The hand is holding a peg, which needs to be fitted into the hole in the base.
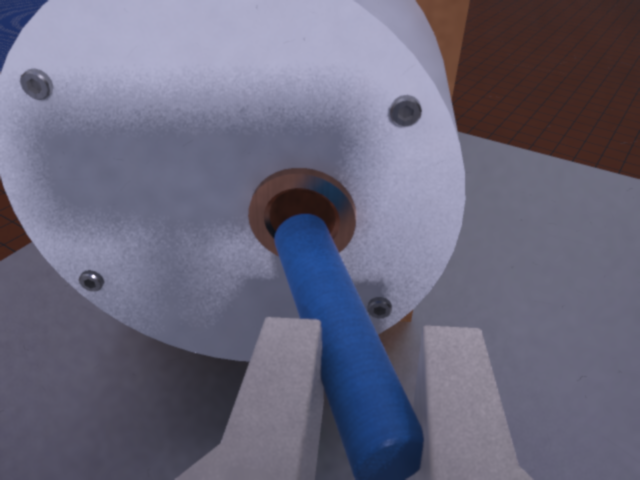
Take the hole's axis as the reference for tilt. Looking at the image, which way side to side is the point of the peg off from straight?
Left
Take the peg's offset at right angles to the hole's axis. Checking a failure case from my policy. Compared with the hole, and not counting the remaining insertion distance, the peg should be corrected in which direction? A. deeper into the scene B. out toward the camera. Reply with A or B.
B
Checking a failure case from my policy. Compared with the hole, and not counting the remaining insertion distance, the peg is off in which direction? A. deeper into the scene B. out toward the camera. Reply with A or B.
A
